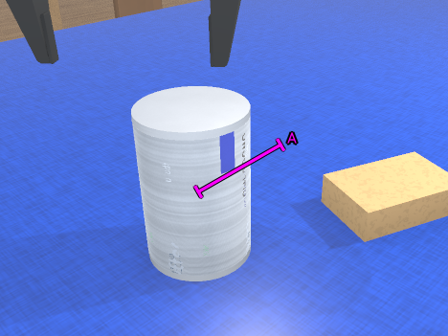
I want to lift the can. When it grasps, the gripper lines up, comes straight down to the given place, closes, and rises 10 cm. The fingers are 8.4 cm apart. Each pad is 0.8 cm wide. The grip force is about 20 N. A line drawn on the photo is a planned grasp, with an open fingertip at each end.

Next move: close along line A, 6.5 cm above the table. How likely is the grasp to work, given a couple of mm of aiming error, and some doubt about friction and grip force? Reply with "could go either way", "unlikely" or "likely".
unlikely
